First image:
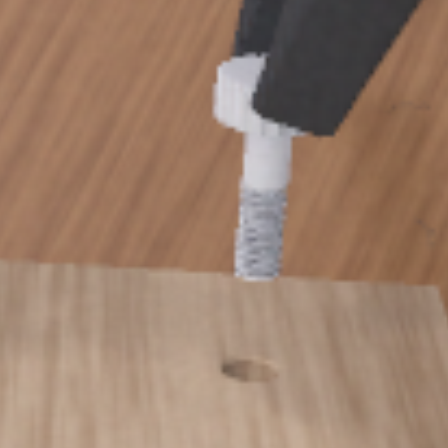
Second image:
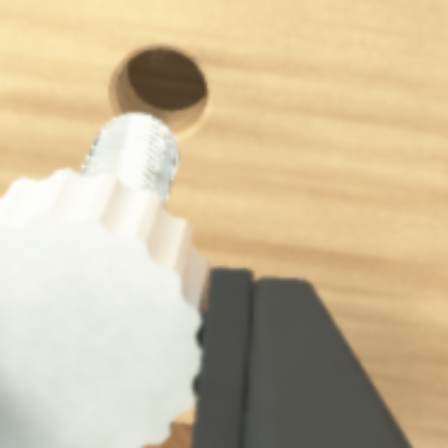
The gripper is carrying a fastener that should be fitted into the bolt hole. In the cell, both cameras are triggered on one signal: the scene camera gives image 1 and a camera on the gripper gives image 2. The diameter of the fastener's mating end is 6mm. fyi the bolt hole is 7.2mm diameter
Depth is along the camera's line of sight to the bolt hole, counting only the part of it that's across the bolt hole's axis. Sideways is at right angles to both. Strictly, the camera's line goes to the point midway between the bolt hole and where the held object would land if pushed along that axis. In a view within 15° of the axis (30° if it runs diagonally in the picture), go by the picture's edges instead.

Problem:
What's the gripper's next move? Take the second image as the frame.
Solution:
It's lined up and straight, so slide it straight in.
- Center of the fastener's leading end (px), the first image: (256, 273)
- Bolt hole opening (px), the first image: (250, 368)
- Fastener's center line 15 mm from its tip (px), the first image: (266, 162)
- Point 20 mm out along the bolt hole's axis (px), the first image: (263, 224)
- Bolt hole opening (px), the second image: (161, 94)
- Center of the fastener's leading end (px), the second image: (137, 152)
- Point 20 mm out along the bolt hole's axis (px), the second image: (121, 195)
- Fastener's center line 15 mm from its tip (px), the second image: (100, 246)
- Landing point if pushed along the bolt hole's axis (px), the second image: (161, 90)
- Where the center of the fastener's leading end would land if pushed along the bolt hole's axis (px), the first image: (247, 368)
